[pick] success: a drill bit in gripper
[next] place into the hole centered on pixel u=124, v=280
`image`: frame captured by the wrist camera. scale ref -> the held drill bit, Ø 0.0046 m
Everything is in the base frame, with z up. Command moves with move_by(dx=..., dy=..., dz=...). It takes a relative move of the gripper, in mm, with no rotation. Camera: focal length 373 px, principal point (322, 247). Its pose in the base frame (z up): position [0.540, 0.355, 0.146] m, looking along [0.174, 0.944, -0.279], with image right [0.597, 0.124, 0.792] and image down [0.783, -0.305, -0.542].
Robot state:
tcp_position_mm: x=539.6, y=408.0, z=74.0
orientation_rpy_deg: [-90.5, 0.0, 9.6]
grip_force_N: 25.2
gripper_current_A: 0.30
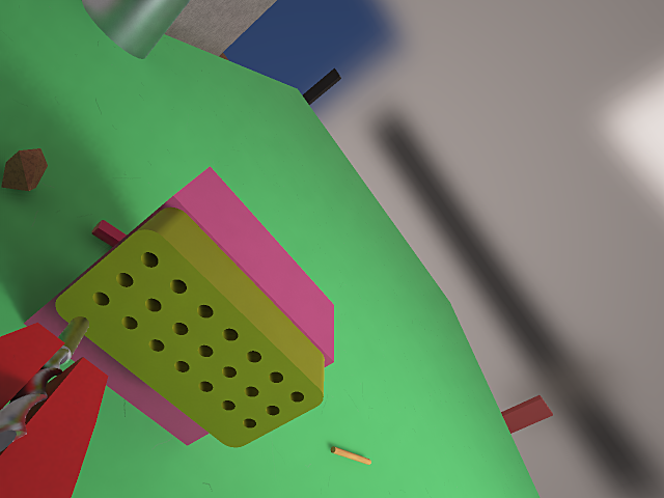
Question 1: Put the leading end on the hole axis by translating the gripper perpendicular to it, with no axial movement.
move_by(dx=-0.6, dy=-0.1, dz=9.0)
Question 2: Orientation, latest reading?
[-90.5, 0.0, 9.6]
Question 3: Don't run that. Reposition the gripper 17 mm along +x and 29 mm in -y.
move_by(dx=17.0, dy=-29.0, dz=0.0)
